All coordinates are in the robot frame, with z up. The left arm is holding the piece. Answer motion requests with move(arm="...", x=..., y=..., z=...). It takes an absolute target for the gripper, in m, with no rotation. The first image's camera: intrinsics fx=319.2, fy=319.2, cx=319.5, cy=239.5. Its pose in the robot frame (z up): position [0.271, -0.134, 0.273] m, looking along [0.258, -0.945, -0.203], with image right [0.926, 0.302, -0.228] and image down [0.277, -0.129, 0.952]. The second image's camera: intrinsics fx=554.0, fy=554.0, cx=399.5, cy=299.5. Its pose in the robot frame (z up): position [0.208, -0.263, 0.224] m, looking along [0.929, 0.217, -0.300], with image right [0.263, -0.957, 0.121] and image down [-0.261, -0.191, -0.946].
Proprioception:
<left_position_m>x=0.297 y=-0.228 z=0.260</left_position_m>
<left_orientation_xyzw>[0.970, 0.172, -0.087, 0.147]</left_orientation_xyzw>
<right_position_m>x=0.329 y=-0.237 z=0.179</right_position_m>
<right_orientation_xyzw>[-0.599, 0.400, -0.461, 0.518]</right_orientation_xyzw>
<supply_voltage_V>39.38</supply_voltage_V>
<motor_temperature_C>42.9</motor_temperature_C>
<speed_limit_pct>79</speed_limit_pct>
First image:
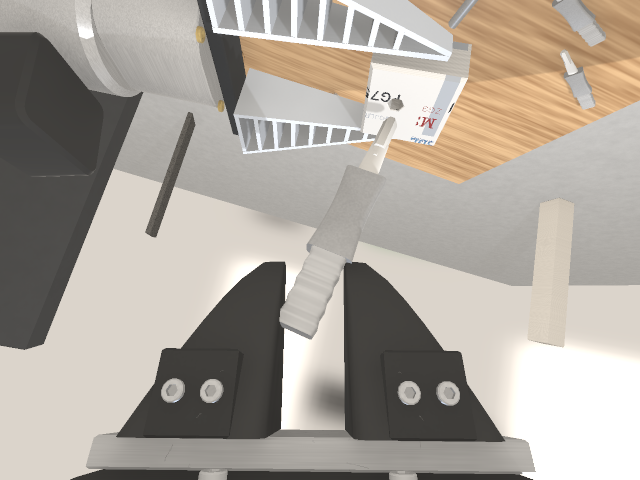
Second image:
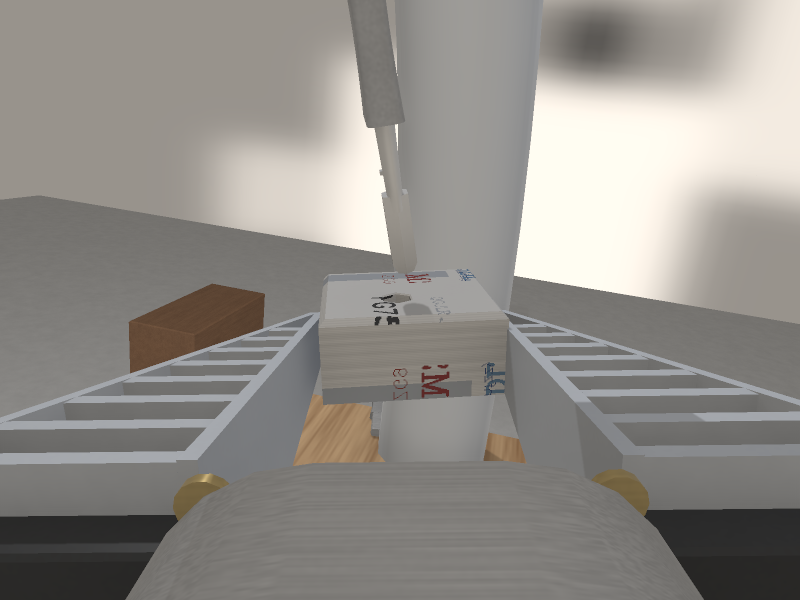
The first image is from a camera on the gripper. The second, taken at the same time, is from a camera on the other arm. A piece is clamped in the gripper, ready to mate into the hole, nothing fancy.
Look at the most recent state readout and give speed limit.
79%
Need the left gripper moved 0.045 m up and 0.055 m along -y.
move(arm="left", x=0.297, y=-0.283, z=0.305)
